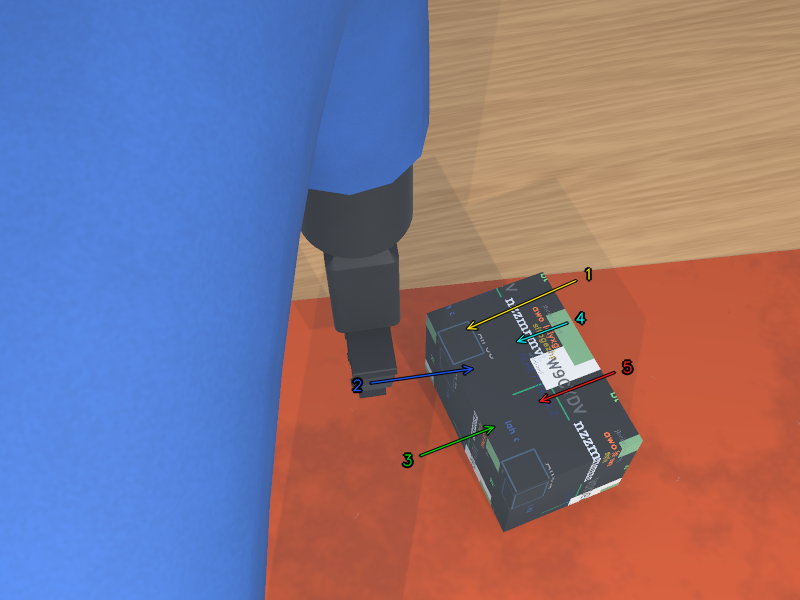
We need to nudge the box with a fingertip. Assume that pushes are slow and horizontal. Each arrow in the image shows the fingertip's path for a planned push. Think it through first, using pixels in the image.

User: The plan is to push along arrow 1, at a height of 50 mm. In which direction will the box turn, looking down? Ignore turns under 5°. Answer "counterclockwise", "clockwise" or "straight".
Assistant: Center of mass: [523, 400]
Path: [576, 280] to [467, 328]
Looking along the push, its line passes 46 mm right of the center of mass.
Pushing on the right turns it counterclockwise.
Answer: counterclockwise
